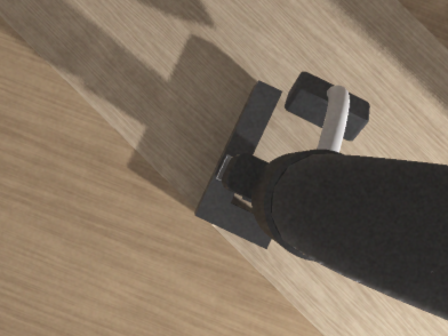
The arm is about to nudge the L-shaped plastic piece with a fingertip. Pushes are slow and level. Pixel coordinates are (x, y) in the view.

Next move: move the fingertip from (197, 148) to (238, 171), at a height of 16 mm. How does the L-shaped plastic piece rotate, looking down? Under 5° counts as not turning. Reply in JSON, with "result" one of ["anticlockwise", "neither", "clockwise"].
{"result": "neither"}
